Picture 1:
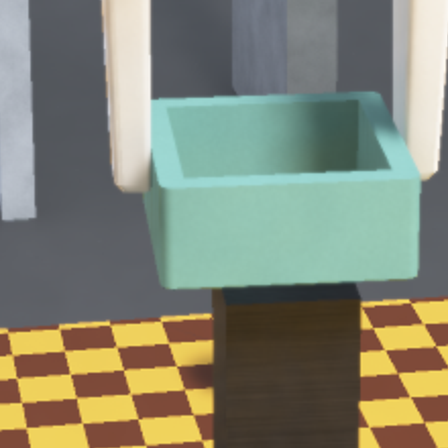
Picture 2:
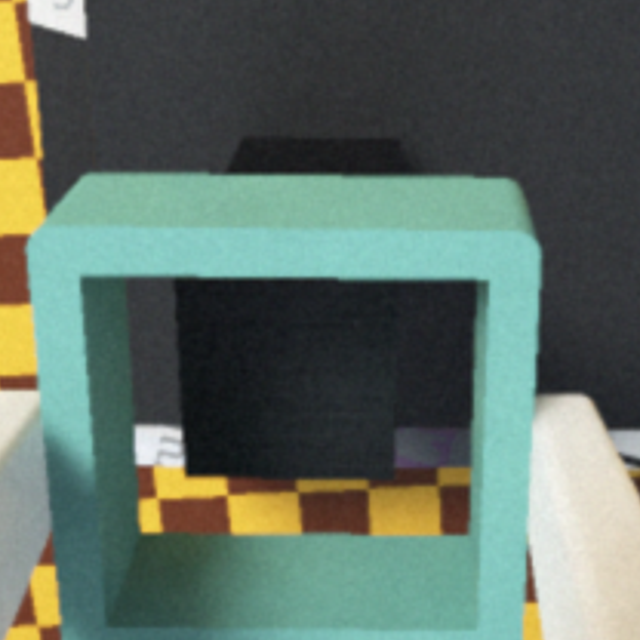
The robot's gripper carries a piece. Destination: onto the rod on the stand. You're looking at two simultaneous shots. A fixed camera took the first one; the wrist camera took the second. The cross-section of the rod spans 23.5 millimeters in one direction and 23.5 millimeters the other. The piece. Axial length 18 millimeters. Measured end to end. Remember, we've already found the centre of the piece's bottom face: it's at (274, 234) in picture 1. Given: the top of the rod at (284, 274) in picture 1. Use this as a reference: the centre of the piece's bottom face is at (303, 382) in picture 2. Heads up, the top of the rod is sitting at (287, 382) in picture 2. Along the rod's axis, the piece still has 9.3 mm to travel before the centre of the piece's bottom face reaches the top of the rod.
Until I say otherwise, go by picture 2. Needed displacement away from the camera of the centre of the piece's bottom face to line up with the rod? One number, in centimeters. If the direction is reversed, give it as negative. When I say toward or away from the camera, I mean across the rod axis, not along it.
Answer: 0.42
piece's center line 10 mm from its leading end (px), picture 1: (274, 181)
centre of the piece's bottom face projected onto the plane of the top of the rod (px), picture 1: (274, 284)
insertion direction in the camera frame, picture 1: [0.01, 0.95, 0.32]
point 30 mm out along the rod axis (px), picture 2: (260, 514)
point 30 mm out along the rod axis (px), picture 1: (285, 114)
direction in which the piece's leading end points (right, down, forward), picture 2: [0.00, -0.35, 0.94]
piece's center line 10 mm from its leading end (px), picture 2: (295, 424)
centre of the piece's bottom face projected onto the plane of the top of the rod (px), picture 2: (309, 348)
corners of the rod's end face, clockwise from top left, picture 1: (211, 251), (340, 245), (361, 298), (225, 305)

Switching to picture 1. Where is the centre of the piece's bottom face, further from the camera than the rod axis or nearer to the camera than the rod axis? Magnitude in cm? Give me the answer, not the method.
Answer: 0.41 cm nearer
